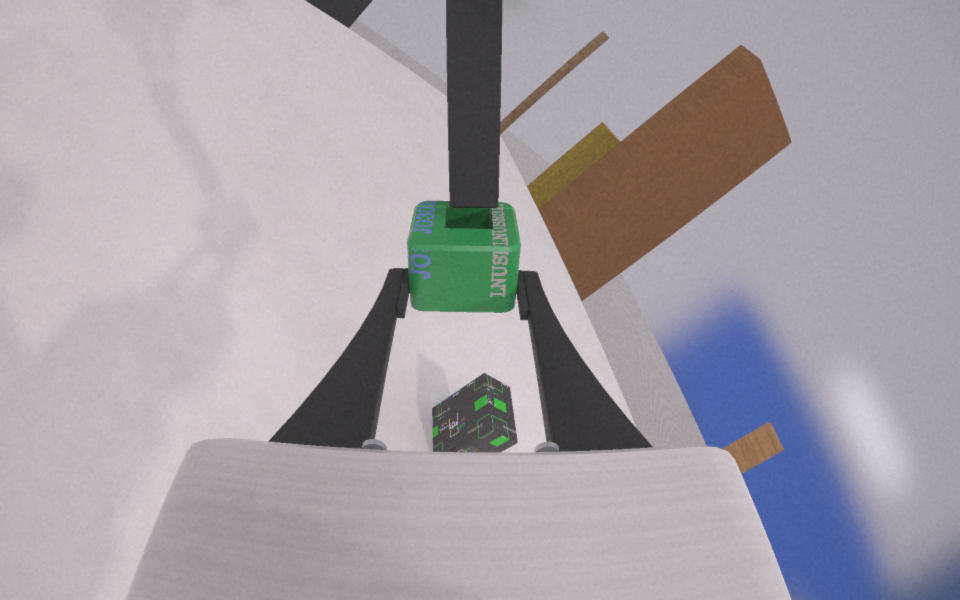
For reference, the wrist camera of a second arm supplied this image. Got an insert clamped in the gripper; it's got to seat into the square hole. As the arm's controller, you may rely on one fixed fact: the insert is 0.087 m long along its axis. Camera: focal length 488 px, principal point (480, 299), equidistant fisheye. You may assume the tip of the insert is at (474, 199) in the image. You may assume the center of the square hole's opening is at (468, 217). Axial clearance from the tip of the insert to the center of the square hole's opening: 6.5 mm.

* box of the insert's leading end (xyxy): [452, 191, 495, 208]
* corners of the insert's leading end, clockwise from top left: (455, 191), (495, 191), (495, 208), (452, 207)
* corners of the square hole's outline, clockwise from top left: (446, 206), (491, 207), (493, 229), (444, 228)
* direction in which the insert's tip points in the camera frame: [-0.01, 0.82, 0.58]
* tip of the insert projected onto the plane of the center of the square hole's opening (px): (474, 216)
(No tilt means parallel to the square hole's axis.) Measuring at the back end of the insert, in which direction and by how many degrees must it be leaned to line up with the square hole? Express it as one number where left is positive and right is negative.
-2°
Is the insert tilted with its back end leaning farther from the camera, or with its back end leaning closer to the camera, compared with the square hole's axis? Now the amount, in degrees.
farther, 1°
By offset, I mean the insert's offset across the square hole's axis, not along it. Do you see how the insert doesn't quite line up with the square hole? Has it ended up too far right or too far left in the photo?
It's ended up too far right.
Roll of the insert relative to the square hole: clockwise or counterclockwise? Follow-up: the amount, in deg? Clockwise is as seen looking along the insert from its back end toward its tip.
clockwise, 2°
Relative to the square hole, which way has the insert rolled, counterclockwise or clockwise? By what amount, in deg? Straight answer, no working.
clockwise, 2°
